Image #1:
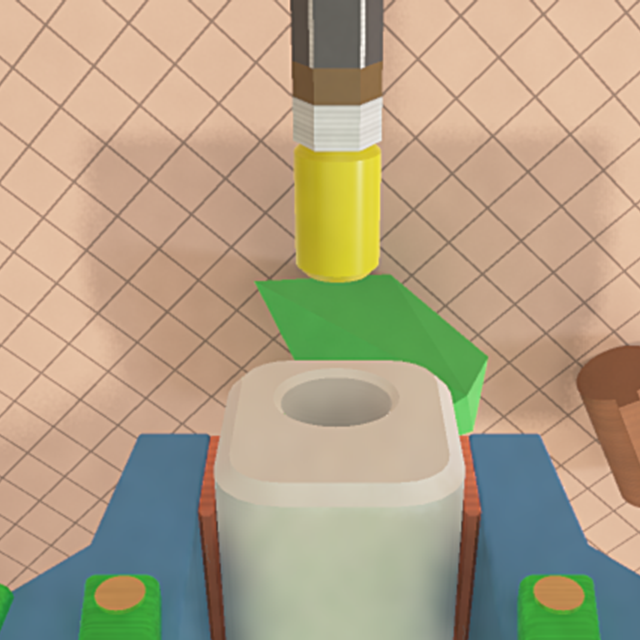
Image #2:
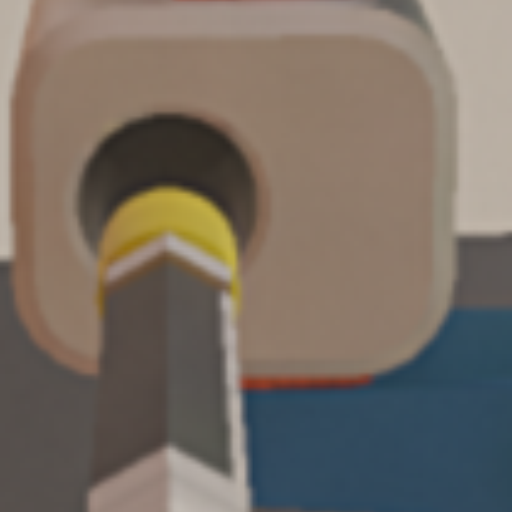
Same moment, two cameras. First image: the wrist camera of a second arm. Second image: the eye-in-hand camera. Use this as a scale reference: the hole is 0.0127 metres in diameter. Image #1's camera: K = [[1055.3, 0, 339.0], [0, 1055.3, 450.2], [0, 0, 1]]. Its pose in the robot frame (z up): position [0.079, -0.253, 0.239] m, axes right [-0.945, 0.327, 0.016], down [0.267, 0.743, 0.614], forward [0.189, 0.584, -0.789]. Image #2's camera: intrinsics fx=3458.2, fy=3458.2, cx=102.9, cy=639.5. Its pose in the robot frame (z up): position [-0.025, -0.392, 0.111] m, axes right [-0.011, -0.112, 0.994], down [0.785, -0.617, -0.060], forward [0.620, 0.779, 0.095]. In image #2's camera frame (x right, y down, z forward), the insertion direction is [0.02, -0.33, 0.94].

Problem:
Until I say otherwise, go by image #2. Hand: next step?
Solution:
It's lined up and straight, so guide it straight in.
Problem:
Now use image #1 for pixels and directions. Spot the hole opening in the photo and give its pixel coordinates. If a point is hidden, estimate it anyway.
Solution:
[336, 396]
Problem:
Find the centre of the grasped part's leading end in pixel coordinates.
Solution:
[337, 270]
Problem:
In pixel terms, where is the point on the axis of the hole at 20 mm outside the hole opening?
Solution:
[336, 226]
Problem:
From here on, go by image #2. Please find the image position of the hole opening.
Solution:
[167, 206]
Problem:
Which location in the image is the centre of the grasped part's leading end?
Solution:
[167, 253]
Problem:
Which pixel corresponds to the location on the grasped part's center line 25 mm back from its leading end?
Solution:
[168, 348]
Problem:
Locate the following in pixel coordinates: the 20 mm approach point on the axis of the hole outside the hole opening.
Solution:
[167, 272]
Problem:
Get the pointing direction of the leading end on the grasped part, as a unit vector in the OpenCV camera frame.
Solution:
[0.02, -0.33, 0.94]
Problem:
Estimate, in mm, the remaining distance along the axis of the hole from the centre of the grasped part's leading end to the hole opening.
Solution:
15.1 mm
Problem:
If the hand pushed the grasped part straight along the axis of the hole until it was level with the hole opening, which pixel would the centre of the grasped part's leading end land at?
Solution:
[167, 204]
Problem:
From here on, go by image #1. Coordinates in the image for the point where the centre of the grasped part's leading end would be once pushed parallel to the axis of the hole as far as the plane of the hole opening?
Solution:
[337, 396]
